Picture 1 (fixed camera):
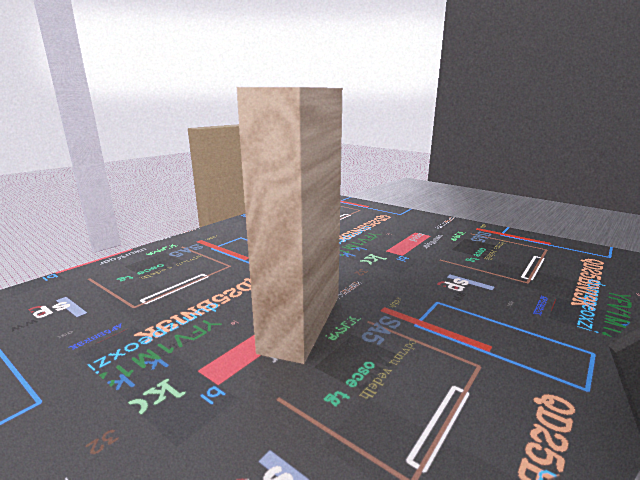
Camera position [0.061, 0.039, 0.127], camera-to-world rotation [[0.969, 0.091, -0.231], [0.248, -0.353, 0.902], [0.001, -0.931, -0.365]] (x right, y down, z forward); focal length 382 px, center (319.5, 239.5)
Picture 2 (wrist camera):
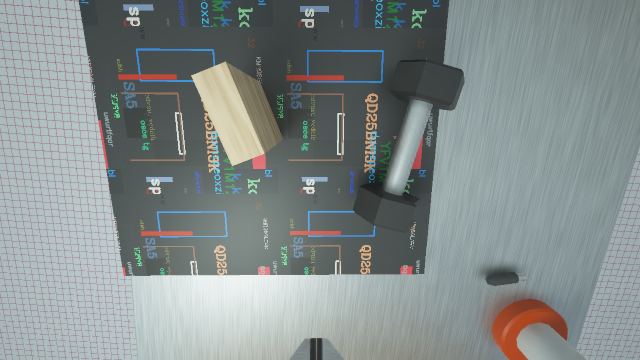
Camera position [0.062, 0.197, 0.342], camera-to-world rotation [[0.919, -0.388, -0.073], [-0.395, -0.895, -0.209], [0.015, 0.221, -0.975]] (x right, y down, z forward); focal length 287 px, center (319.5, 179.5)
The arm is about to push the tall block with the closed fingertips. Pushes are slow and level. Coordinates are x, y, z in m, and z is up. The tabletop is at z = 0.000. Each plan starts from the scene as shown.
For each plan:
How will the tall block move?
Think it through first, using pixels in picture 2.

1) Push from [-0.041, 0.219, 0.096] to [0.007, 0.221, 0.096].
Center of mass: [248, 115]
Path: [193, 138] to [243, 113]
The push is 0.096 m up, and the edge of the base is 0.014 m past the center of mass.
Tipping takes table friction over about 0.1, and most tables have more.
Answer: It starts to tip over.

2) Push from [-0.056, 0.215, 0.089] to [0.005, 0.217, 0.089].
Center of mass: [248, 115]
Path: [184, 149] to [245, 119]
The push is 0.089 m up, and the edge of the base is 0.015 m past the center of mass.
Tipping takes table friction over about 0.2, and most tables have more.
Answer: It starts to tip over.
